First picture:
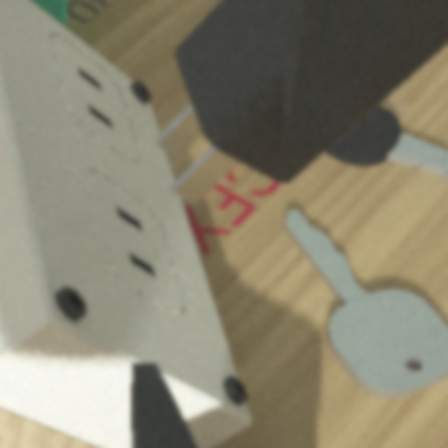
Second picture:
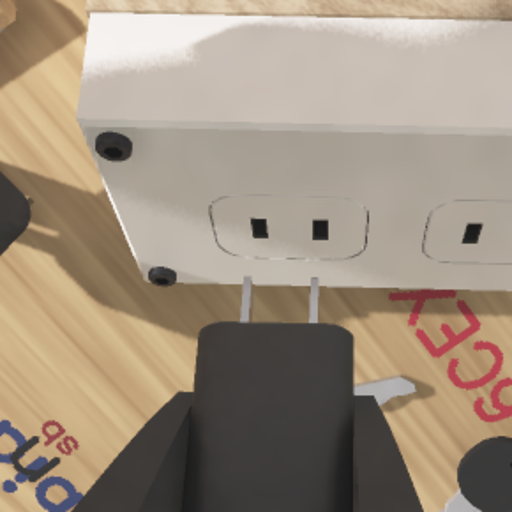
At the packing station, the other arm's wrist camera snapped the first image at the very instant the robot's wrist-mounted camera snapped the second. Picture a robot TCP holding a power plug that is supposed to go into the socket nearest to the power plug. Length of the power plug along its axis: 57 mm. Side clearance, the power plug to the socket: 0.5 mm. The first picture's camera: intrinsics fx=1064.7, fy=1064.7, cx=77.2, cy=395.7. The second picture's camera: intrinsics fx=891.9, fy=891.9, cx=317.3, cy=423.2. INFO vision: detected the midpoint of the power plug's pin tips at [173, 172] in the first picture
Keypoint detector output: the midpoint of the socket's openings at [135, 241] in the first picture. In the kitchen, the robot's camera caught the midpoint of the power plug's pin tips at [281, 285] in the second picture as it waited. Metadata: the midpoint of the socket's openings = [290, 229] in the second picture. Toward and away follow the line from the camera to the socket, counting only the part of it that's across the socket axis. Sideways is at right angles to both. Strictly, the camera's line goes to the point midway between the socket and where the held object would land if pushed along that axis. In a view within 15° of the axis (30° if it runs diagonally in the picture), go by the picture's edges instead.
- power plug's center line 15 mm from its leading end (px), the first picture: [228, 119]
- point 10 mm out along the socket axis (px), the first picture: [172, 214]
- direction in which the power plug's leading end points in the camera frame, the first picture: [-0.62, 0.53, 0.58]
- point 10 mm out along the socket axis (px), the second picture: [288, 272]
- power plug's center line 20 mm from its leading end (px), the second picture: [277, 376]
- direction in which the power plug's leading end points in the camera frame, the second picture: [0.03, -0.90, 0.44]
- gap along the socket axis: 1.77 cm
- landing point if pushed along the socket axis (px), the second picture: [285, 204]
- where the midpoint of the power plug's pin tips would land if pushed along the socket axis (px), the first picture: [106, 224]
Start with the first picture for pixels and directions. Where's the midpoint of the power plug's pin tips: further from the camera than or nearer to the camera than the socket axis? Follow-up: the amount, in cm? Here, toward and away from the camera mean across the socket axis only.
0.71 cm nearer
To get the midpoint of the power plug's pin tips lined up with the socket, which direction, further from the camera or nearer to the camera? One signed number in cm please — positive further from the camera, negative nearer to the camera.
0.71
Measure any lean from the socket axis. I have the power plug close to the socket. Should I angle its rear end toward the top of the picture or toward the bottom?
Bottom
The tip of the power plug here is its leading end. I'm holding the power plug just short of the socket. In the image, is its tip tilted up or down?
Down
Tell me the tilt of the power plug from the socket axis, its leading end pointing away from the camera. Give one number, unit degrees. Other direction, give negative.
5
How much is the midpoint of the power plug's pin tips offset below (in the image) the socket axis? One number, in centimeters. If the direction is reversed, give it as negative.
-0.64
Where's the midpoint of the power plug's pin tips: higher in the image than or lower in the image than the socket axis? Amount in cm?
0.64 cm higher
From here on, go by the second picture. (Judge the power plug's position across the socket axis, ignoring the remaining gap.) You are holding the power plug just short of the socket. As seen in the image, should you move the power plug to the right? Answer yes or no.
Yes
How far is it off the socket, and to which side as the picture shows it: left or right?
1.1 mm to the left
